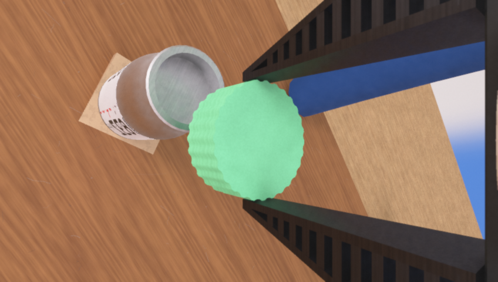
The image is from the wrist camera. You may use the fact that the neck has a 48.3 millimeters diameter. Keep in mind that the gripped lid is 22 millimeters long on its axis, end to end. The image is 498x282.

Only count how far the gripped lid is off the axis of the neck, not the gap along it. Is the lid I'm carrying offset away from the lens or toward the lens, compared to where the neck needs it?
It's offset away from the lens.

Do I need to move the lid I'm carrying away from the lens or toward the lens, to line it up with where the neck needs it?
I need to move it toward the lens.

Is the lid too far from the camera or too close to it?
Too far from the camera, by 7.1 mm.

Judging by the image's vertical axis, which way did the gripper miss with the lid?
Down

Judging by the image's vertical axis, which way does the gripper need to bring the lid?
Up
